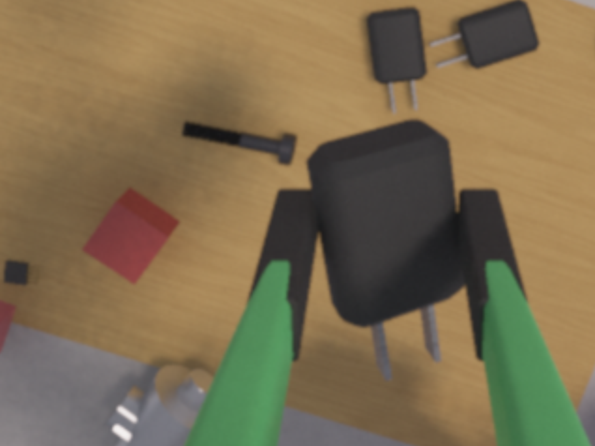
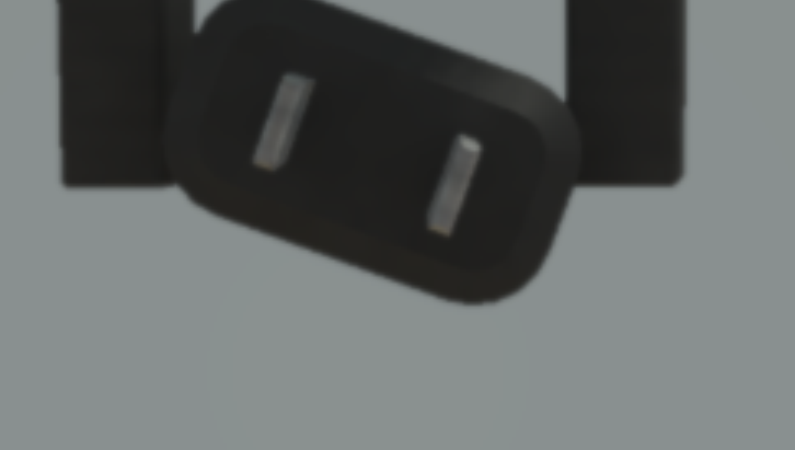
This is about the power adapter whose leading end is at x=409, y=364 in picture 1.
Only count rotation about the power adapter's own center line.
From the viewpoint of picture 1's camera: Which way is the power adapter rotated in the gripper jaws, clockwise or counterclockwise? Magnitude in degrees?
counterclockwise, 21°
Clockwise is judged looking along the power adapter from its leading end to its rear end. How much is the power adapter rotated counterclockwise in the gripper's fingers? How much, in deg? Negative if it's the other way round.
-21
